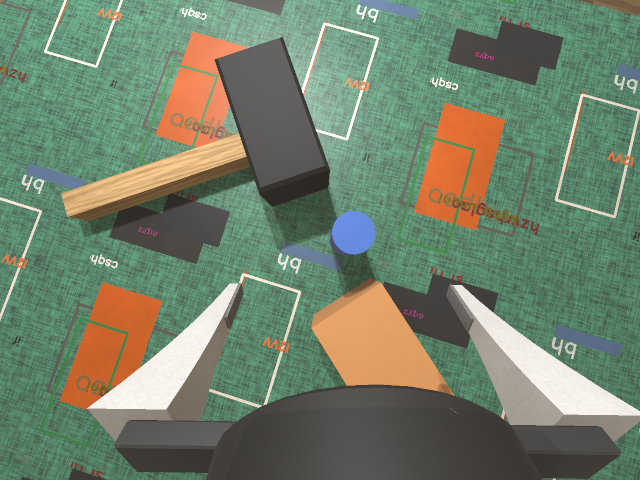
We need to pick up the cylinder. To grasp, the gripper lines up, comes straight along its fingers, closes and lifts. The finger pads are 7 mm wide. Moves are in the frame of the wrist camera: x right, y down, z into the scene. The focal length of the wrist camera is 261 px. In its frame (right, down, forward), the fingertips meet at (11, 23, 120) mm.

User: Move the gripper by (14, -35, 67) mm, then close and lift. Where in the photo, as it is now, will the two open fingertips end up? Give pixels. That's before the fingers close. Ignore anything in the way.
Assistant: (290, 222) and (421, 223)

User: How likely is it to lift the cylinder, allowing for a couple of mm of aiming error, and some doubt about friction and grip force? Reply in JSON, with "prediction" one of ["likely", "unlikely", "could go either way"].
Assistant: {"prediction": "likely"}
